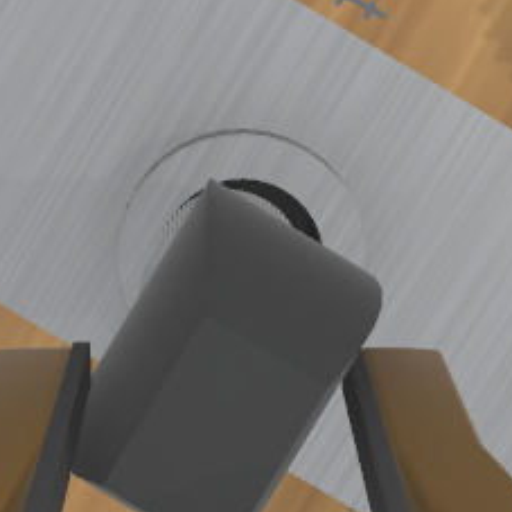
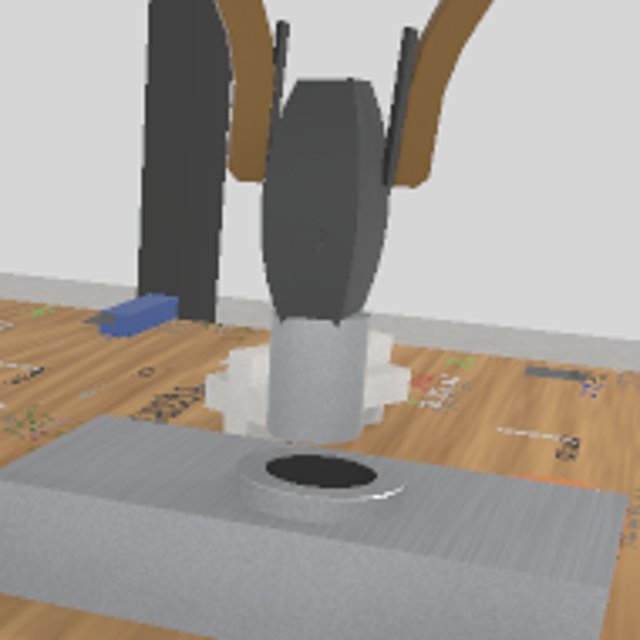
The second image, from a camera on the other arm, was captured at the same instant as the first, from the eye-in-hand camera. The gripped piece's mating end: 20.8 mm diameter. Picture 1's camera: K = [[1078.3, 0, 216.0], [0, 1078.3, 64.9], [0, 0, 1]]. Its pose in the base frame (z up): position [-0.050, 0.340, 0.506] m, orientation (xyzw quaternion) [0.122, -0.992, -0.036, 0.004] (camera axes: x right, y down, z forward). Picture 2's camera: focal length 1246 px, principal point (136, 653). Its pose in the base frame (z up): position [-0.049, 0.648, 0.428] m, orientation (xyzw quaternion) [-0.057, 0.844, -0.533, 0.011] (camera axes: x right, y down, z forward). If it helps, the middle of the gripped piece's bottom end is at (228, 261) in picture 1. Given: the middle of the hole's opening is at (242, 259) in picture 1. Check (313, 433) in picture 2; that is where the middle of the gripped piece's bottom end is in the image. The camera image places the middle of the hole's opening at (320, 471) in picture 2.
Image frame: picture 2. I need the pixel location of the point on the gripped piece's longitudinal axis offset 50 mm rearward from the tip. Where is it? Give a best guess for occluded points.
(328, 191)

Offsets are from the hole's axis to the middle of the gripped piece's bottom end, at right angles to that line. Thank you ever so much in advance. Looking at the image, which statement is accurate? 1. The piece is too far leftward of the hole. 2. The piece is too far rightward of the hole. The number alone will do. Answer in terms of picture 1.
1

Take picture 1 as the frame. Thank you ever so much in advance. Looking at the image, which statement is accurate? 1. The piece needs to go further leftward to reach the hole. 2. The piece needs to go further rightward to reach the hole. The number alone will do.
2

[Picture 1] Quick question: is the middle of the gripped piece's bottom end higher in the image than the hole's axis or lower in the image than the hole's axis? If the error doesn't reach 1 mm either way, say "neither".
higher

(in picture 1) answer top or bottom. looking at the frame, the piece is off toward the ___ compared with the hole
top

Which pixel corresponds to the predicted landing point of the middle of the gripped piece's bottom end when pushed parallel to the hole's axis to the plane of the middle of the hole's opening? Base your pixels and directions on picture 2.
(309, 468)

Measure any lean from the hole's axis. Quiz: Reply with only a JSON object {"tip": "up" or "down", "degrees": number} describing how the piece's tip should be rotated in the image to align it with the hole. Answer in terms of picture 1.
{"tip": "up", "degrees": 4}

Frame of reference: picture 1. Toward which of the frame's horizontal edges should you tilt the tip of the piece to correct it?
Toward the top edge

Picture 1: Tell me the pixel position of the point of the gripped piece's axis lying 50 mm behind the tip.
(220, 361)

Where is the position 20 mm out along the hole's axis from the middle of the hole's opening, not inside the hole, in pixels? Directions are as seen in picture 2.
(330, 381)

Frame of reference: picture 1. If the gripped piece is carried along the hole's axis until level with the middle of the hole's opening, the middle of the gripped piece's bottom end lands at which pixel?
(228, 248)

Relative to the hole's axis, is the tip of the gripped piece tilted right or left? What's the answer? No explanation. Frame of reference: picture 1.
right

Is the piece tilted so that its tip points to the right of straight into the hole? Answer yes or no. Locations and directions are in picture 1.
yes

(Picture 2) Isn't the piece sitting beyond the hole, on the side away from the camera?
Yes

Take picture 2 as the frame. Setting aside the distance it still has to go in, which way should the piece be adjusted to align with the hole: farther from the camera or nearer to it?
Nearer
